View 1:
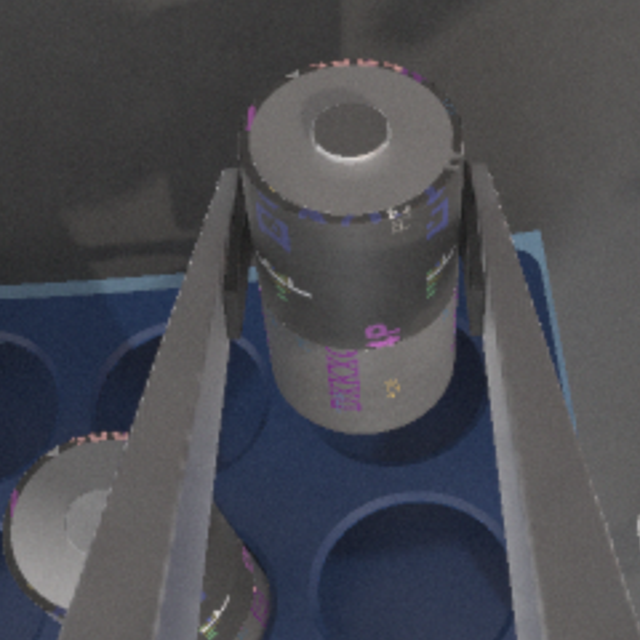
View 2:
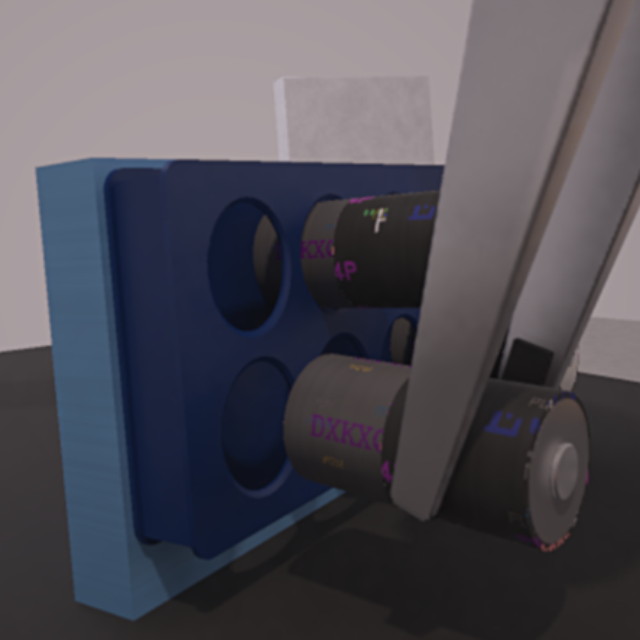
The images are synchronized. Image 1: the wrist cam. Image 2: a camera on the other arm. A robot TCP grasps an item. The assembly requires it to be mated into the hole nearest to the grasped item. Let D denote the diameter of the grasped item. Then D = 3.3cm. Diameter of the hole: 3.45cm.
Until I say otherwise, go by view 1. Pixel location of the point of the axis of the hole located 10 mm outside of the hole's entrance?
x=388, y=356

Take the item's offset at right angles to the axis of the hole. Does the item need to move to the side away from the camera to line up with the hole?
Yes

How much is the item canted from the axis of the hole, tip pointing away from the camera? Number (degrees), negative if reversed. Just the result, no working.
-3

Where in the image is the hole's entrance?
x=395, y=379

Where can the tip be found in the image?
x=362, y=357

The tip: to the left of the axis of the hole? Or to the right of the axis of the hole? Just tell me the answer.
left

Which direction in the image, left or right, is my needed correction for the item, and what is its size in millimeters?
Right, 4.6 mm

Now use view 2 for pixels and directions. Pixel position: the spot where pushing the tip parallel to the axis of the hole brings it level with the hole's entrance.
x=272, y=412

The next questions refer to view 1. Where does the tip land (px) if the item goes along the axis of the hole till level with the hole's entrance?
x=374, y=394

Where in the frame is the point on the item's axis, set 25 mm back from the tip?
x=358, y=279

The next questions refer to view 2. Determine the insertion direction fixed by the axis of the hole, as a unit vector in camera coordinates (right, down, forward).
[-0.78, 0.03, 0.63]

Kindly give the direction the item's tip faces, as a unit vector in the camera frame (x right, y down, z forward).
[-0.70, -0.05, 0.71]

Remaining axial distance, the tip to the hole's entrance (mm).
16.3 mm

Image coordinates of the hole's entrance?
x=264, y=426

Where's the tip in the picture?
x=323, y=417

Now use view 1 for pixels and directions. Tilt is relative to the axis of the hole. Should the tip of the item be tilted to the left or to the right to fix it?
The tip should be tilted to the right.

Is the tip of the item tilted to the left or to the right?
The tip is tilted to the left.
